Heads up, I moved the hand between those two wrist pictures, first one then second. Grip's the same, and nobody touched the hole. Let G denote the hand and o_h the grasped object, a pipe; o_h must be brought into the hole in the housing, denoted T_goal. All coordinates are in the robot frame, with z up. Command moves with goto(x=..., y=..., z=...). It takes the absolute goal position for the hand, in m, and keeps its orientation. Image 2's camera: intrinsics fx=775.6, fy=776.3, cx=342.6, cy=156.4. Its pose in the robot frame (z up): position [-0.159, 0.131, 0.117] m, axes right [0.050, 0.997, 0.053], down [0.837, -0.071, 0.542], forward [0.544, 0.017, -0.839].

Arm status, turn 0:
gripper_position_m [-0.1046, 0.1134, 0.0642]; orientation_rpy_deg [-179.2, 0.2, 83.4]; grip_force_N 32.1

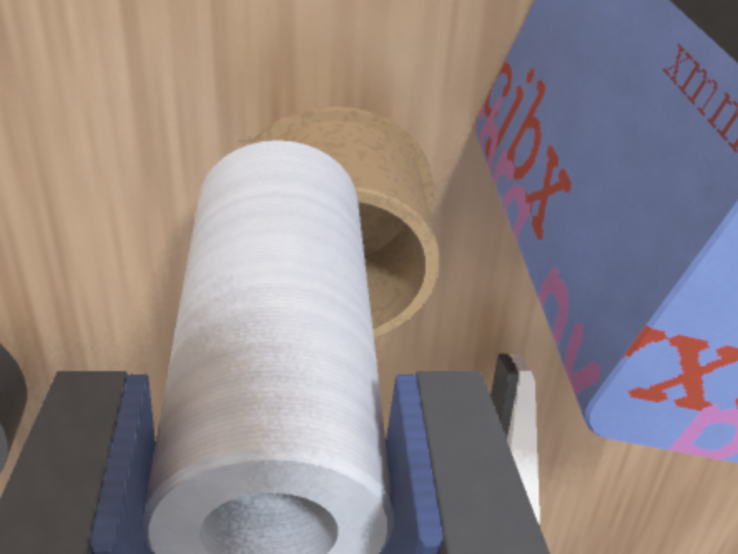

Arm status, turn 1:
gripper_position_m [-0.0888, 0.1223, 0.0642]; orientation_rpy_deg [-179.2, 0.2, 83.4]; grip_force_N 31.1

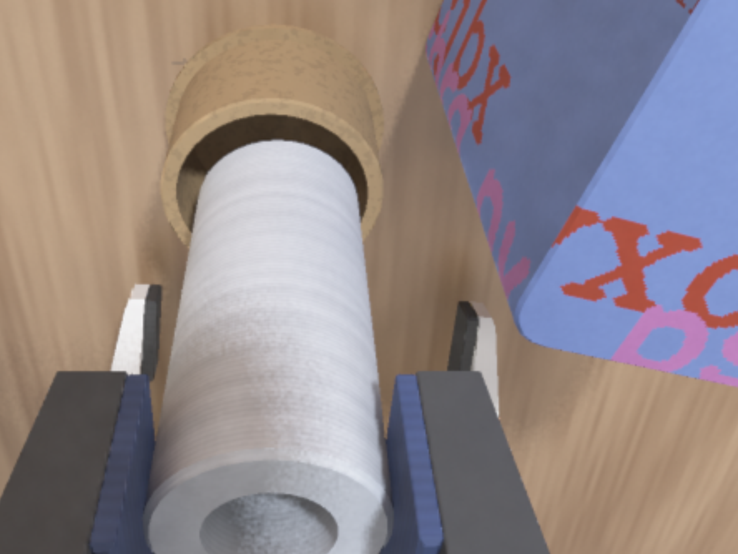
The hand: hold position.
goto(x=-0.0888, y=0.1223, z=0.0642)
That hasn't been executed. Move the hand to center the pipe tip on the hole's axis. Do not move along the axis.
goto(x=-0.0908, y=0.1216, z=0.0642)
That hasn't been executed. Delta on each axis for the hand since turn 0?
[0.0158, 0.0089, 0.0000]
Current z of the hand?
0.0642
